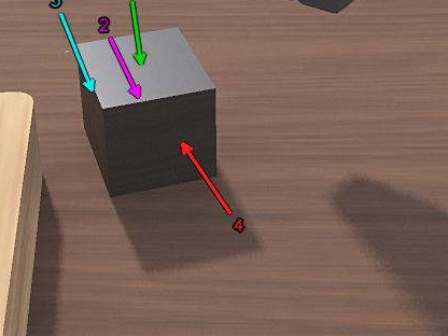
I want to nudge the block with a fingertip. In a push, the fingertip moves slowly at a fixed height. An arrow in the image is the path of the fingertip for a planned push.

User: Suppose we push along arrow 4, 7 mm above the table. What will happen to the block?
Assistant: It slides, and turns counterclockwise by about 25° (seen from above).
